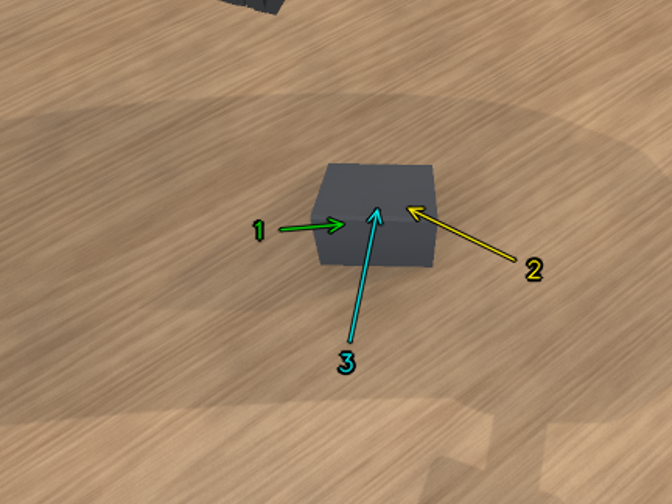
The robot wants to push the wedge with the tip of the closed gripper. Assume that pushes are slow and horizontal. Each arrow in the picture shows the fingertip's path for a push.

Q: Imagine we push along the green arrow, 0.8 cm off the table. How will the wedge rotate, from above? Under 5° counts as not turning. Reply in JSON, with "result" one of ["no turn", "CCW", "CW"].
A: {"result": "no turn"}

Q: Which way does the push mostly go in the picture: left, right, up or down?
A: right

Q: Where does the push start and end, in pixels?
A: From (280, 229) to (342, 224)
